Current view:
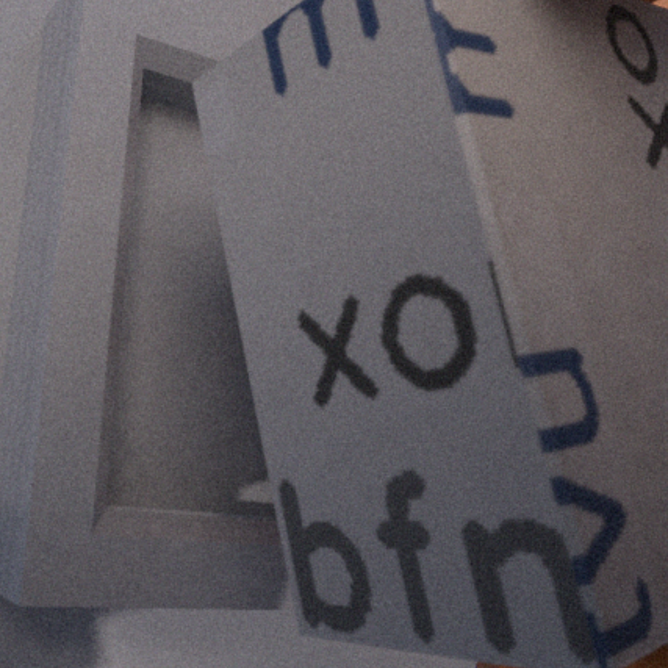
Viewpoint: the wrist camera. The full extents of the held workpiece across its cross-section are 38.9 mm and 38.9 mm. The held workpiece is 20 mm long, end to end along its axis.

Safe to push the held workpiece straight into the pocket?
No. Swing the held workpiece's rear end 4° toward the bottom of the picture and 7° to the near side, pivoting on its leading end. Twist it 13° clockwise, as seen from its rear end. Move the held workpiece 2.9 mm toward the top of the picture and 1.6 mm to the far side. Then slide it straight in.
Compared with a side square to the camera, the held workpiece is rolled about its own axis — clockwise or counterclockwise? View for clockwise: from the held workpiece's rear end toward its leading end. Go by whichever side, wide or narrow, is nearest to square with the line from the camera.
Clockwise
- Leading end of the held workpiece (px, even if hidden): [414, 325]
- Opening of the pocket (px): [321, 307]
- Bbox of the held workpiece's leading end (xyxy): [193, 91, 597, 625]
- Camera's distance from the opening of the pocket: 8.3 cm
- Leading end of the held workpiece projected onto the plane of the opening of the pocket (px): [314, 339]
